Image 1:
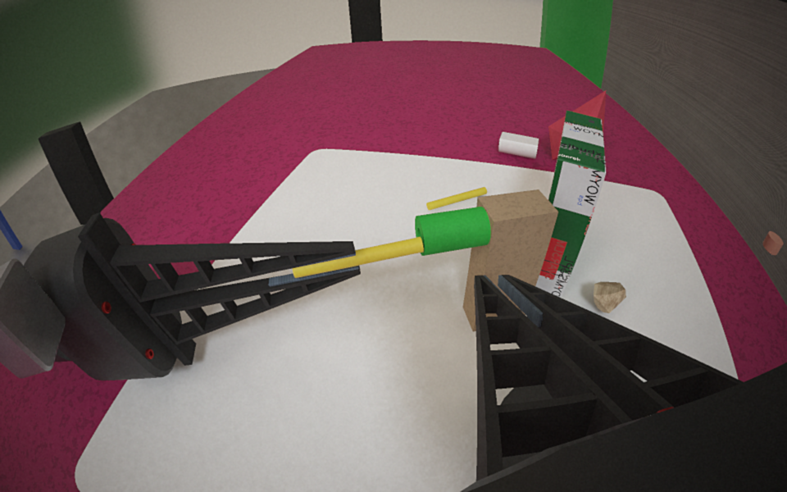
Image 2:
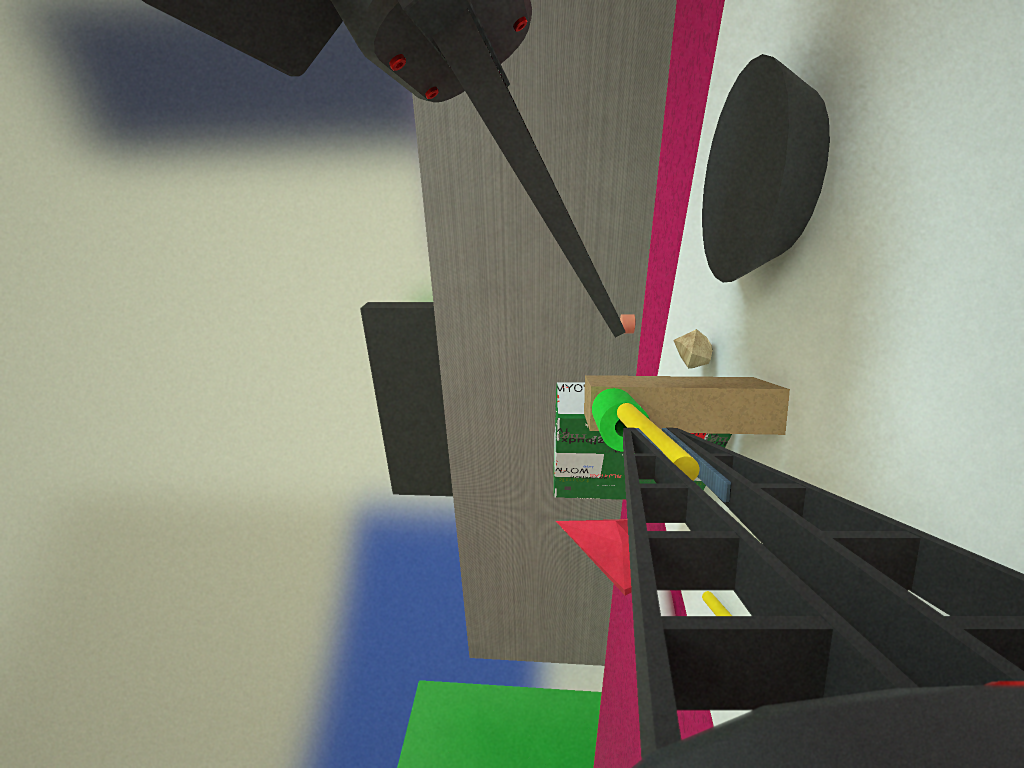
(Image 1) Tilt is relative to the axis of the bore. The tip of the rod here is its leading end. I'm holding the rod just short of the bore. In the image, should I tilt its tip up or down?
Down
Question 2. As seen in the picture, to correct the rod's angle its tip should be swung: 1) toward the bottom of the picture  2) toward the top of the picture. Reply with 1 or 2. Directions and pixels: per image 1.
1
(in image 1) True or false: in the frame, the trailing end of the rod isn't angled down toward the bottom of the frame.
False
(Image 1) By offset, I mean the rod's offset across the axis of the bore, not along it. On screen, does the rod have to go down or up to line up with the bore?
Up
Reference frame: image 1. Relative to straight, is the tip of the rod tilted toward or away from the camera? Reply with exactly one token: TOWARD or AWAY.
TOWARD
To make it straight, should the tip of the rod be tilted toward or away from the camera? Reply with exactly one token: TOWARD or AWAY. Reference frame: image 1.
AWAY
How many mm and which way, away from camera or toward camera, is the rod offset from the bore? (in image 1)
4 mm toward the camera.
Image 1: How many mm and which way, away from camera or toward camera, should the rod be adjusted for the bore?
4 mm away from the camera.
